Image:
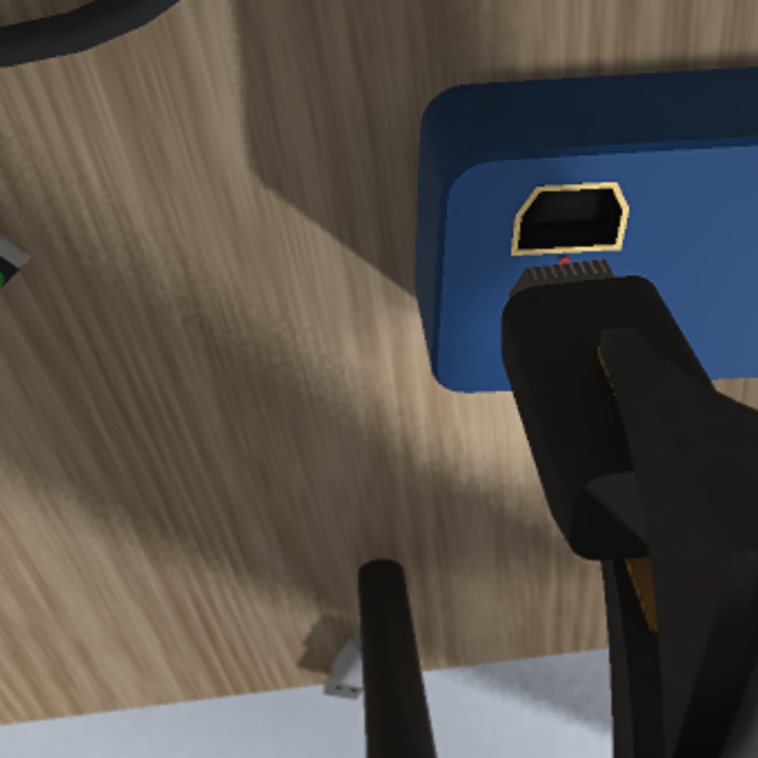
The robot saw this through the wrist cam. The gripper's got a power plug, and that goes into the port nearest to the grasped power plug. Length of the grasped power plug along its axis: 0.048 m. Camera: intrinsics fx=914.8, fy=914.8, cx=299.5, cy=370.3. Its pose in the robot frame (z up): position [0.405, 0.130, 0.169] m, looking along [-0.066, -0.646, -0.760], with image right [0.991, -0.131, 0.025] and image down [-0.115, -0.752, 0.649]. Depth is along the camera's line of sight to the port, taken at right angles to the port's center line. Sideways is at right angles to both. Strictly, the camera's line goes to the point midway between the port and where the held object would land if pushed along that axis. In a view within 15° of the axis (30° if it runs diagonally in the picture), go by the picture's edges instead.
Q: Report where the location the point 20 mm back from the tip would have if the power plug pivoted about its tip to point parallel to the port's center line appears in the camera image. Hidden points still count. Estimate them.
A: (596, 373)
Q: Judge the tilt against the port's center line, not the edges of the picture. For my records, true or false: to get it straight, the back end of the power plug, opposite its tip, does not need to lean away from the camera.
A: False
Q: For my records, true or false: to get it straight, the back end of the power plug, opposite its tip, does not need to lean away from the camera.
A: False
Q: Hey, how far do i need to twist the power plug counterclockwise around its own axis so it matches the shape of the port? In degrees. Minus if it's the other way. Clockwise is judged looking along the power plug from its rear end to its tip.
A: -4
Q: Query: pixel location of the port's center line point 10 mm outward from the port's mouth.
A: (585, 250)
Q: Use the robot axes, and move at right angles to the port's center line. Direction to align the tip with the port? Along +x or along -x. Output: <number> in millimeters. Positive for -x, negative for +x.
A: -6.2
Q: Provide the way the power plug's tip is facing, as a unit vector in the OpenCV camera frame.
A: [-0.02, -0.62, 0.78]
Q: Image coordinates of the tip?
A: (562, 293)
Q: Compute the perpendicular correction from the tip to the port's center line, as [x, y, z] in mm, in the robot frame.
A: [6.2, 0.9, 0.0]
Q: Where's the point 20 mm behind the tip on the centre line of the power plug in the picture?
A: (596, 369)
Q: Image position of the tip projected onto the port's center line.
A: (602, 284)
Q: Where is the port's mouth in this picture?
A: (571, 219)
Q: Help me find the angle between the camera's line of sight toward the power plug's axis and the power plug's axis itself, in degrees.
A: 37
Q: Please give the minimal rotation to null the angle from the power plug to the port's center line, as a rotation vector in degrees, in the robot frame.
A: [2, 0, 0]
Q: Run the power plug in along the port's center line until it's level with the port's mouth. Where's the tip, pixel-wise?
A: (535, 228)
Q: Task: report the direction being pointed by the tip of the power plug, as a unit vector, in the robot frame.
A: [0.00, -0.04, -1.00]
